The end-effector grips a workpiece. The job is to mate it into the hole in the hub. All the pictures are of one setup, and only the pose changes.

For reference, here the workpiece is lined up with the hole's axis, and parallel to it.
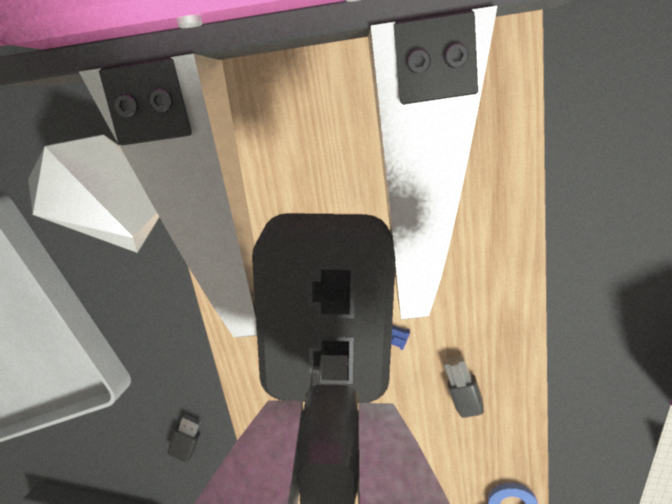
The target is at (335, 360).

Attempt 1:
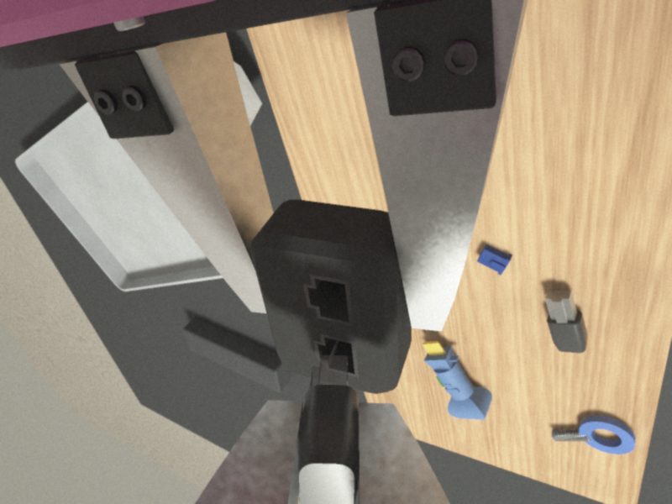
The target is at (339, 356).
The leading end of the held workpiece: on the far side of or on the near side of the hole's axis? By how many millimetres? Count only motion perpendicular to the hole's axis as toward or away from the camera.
1.5 mm to the far side
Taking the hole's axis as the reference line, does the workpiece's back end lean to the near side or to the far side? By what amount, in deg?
24.2° to the near side
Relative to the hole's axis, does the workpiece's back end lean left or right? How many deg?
11.8° right
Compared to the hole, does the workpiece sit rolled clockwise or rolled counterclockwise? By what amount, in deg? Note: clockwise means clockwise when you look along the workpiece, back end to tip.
2.0° clockwise
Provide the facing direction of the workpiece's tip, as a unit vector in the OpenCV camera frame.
[0.04, -0.36, 0.93]
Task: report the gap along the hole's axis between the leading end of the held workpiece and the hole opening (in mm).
4.8

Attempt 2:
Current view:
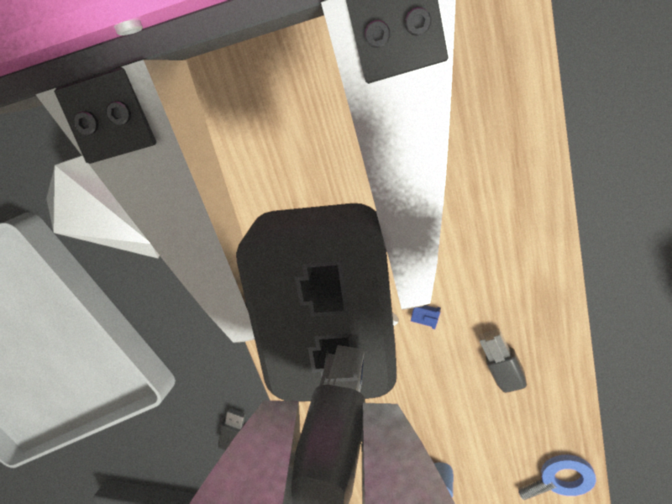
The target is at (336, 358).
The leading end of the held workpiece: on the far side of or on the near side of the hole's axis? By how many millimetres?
0.6 mm to the near side
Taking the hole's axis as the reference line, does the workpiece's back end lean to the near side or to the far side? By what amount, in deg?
7.8° to the far side
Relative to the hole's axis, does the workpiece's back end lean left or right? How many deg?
5.7° left
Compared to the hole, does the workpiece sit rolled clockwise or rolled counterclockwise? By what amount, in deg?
10.1° clockwise
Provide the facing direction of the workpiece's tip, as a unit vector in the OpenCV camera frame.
[0.19, -0.51, 0.84]
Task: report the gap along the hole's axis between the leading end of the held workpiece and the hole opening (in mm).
2.3

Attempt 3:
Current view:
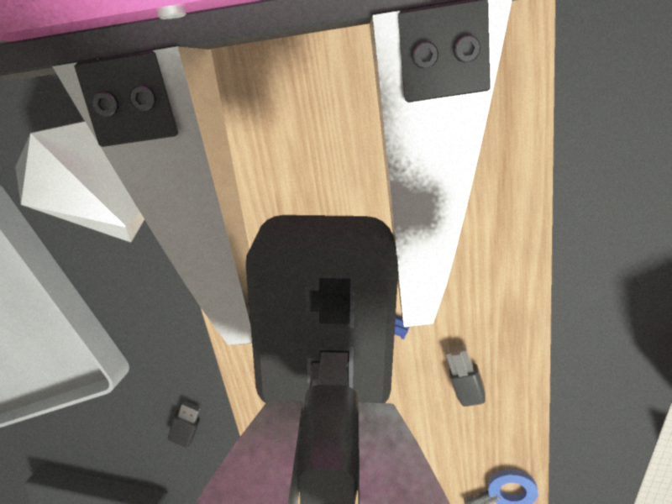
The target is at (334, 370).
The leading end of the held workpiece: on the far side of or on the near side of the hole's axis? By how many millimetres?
0.0 mm
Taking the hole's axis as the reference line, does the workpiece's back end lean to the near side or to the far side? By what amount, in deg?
0.0°
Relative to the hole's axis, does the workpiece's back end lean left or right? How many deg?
0.0°
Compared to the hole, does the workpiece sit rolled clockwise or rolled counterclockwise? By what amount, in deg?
0.0°
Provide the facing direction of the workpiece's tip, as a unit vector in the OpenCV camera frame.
[0.04, -0.41, 0.91]
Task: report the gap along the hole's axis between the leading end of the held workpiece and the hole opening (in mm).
0.2

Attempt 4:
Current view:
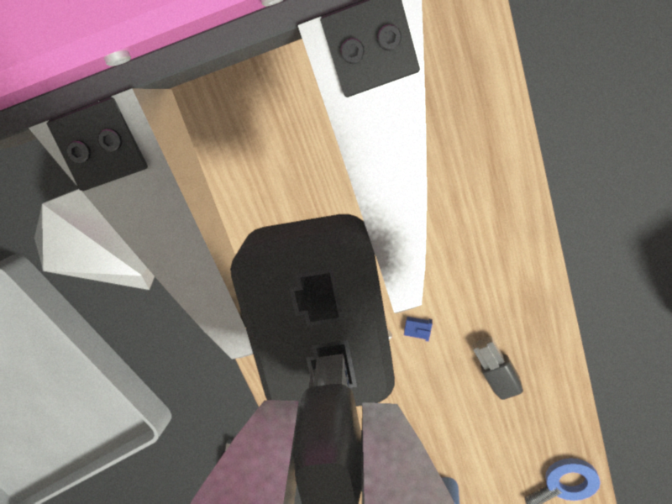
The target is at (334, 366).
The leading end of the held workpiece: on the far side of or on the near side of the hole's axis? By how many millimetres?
0.0 mm
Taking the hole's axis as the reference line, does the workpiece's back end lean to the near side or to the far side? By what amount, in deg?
0.1° to the far side
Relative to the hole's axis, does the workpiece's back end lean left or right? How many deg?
0.3° left
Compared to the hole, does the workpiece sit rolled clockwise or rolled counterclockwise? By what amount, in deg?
0.0°
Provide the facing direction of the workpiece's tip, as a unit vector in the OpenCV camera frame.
[0.04, -0.36, 0.93]
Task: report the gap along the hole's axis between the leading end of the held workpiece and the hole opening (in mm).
3.7

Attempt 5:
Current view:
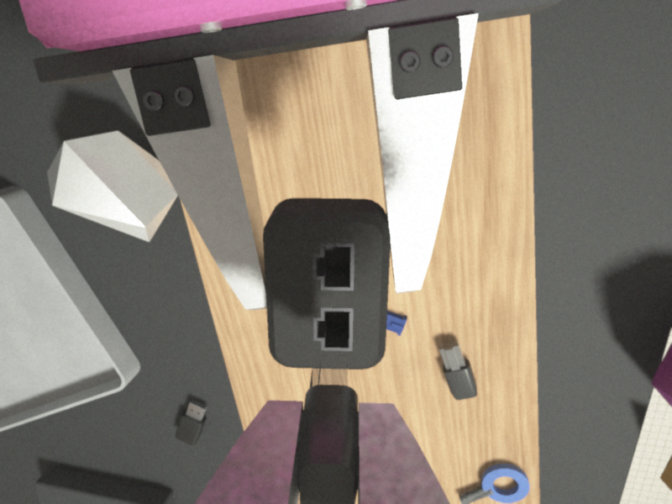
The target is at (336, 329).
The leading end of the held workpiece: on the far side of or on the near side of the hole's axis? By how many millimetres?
0.0 mm
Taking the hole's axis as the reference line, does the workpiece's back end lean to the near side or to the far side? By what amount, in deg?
0.0°
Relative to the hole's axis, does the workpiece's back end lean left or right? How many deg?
0.1° right
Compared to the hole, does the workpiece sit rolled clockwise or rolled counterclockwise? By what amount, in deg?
0.0°
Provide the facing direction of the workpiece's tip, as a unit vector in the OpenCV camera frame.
[0.03, -0.36, 0.93]
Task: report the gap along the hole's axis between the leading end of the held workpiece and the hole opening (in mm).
22.4

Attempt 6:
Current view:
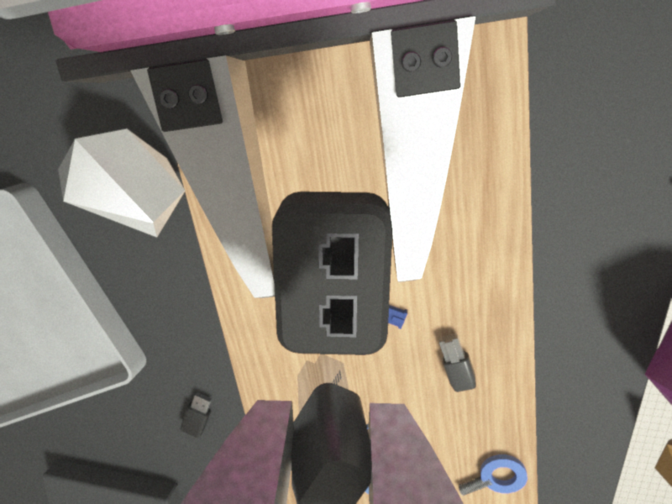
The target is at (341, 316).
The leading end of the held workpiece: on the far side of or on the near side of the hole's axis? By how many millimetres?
0.4 mm to the far side
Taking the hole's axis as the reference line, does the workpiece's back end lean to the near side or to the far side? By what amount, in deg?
0.9° to the near side
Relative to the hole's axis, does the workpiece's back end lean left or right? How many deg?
7.4° right
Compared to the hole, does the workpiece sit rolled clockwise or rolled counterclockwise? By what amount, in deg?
29.2° clockwise
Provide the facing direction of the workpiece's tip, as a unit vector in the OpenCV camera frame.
[-0.09, -0.35, 0.93]
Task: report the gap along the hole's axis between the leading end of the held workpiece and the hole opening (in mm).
30.7

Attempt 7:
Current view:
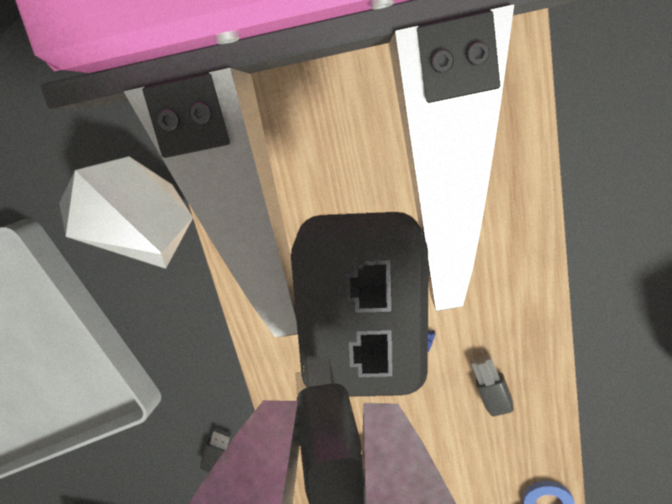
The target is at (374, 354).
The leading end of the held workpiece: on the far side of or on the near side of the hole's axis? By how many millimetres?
0.5 mm to the far side
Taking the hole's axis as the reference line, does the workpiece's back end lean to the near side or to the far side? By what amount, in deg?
0.9° to the near side
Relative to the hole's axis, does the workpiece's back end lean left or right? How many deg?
9.6° right
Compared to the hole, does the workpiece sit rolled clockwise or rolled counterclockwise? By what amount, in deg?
0.6° counterclockwise
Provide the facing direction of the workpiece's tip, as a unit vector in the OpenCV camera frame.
[-0.13, -0.32, 0.94]
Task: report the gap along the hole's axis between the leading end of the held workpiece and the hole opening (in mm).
11.3
